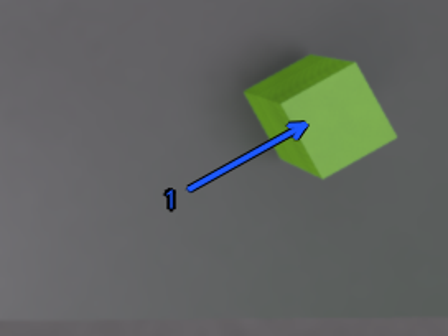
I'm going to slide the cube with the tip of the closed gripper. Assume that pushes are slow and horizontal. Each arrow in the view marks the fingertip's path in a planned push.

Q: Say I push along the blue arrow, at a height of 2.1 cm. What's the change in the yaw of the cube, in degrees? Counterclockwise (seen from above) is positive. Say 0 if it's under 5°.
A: 0

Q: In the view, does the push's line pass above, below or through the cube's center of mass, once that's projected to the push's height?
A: Through it

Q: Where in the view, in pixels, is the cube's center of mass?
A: (316, 113)

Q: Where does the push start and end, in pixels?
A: From (189, 188) to (304, 125)
